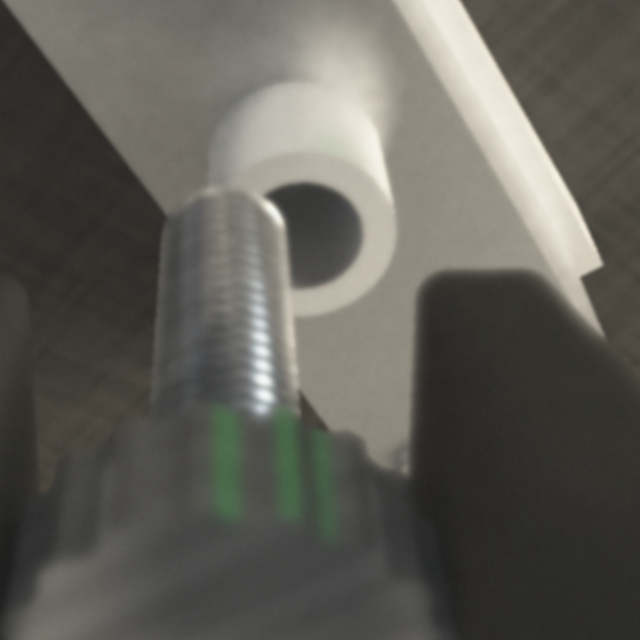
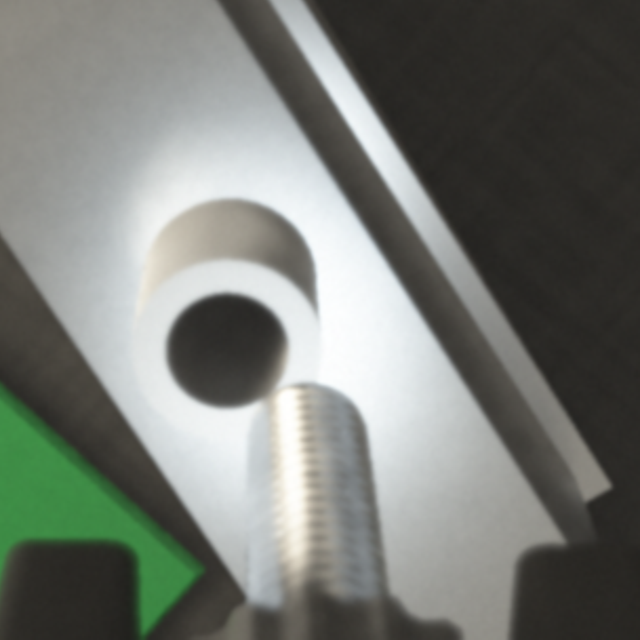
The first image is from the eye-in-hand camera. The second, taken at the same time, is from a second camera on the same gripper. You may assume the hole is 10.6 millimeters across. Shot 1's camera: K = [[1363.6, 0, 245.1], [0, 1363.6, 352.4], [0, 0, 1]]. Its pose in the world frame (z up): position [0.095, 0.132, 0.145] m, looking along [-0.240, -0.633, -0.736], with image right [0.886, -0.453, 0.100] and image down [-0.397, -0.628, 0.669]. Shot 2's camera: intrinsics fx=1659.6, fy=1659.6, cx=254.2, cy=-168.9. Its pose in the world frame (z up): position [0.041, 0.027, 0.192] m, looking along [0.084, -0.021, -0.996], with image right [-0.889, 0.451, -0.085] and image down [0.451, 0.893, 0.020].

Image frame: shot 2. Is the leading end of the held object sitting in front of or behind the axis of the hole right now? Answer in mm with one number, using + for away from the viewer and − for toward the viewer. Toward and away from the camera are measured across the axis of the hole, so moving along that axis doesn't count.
+4.0

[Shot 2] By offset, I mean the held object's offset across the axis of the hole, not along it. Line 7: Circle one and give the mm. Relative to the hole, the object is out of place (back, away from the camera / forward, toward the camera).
Back, away from the camera, 4.0 mm

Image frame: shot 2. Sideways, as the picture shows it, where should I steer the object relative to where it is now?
Further left

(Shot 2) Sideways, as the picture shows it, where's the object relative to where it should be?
Too far right
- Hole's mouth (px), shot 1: (302, 237)
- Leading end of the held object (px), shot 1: (224, 238)
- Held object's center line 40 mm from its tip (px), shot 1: (225, 596)
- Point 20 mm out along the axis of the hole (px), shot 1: (316, 373)
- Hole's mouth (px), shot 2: (227, 351)
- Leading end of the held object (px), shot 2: (307, 436)
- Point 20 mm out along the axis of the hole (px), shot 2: (222, 478)
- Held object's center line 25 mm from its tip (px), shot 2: (320, 633)
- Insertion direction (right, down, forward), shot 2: [0.00, -0.15, 0.99]
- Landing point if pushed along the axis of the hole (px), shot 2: (305, 394)
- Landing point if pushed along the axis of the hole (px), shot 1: (224, 197)

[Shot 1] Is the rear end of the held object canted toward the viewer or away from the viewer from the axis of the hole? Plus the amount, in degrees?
0°
